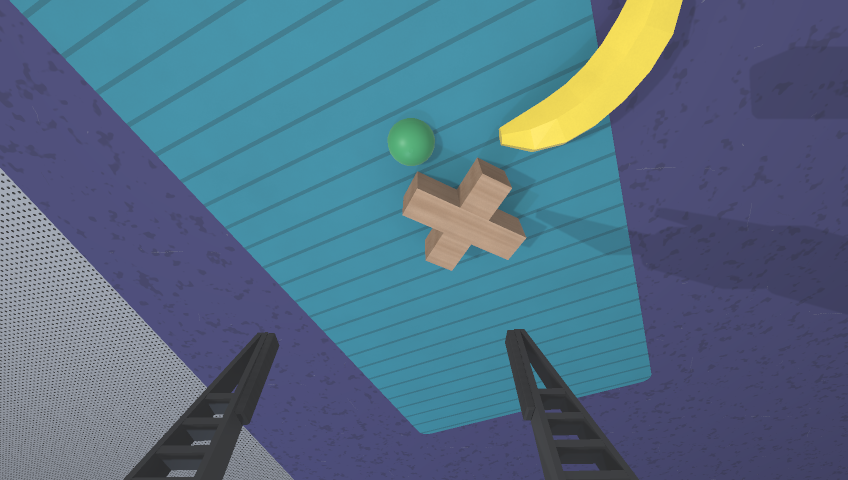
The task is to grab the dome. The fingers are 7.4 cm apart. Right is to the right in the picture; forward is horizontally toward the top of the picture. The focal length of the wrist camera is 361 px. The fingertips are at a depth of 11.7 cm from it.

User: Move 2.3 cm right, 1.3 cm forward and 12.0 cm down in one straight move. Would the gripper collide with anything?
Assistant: No.
